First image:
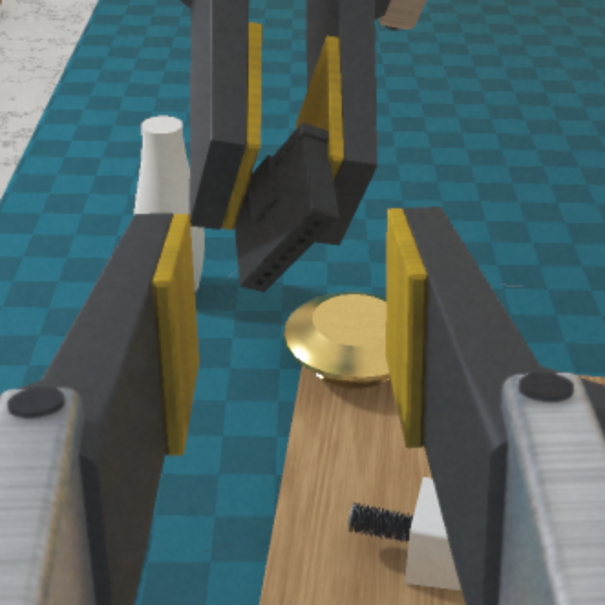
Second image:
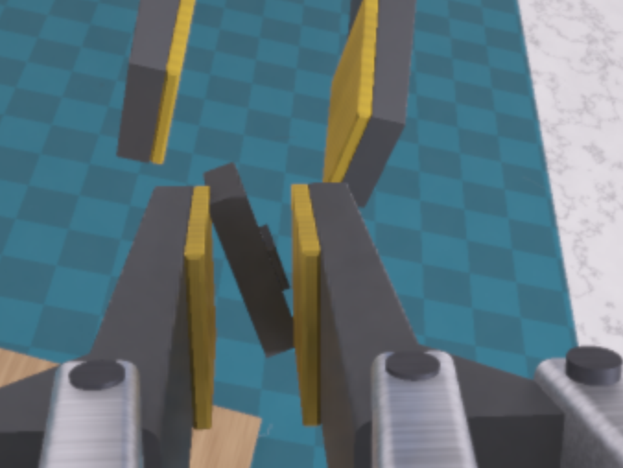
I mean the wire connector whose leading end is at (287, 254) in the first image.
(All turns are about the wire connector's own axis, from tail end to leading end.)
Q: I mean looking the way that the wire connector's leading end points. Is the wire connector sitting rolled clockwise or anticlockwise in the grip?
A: Anticlockwise
